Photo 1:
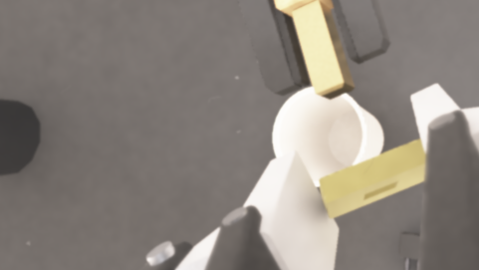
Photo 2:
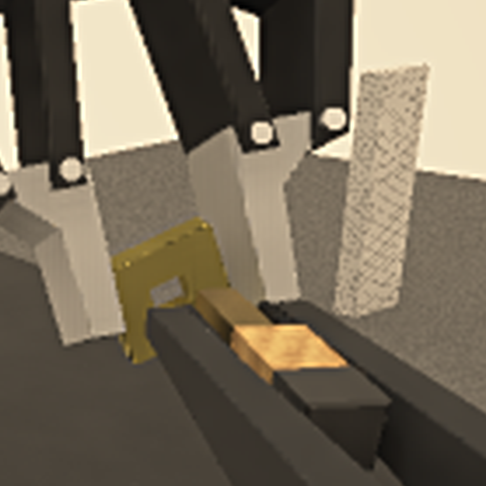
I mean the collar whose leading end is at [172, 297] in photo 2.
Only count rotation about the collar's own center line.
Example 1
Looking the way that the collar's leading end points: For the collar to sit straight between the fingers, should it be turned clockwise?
No
